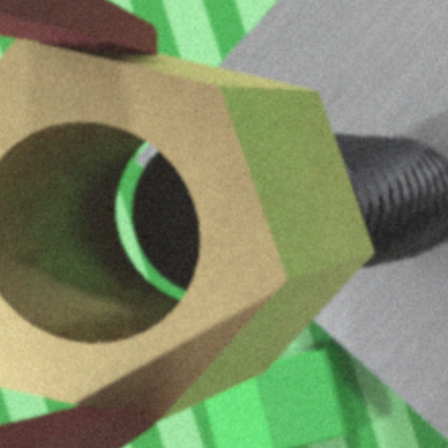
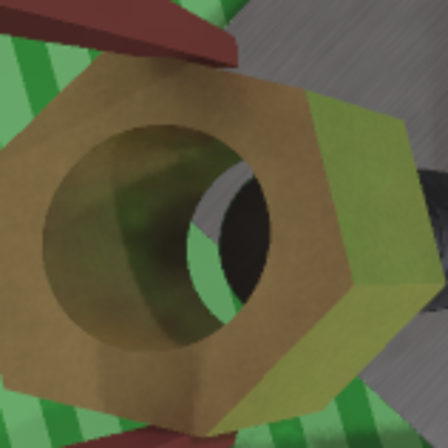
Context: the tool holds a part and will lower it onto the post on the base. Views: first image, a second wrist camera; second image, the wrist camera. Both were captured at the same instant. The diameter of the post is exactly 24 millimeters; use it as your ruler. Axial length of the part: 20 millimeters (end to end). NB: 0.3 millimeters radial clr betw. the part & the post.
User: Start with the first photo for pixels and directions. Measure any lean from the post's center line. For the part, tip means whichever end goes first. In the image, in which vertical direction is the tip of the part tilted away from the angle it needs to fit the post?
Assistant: Up
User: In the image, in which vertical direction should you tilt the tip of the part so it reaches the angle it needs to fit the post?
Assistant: Down
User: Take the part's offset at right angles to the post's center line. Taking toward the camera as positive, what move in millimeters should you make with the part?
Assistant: -1.1 mm
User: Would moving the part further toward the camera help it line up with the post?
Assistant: No
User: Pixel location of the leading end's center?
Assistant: [210, 214]
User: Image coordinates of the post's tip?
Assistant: [212, 213]
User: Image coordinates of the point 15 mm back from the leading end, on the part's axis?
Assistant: [125, 227]
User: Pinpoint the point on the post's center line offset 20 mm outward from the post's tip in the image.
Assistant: [96, 222]
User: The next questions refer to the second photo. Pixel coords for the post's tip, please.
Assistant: [302, 243]
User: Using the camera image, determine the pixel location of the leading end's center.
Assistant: [282, 244]
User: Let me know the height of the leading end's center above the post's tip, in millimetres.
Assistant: 2.3
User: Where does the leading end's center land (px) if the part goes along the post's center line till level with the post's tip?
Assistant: [293, 243]
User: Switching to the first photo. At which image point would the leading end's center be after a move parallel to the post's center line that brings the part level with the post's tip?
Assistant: [221, 213]
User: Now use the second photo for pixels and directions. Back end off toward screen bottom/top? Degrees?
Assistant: Toward screen top, 3°
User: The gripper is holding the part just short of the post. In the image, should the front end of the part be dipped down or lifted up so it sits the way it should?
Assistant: up
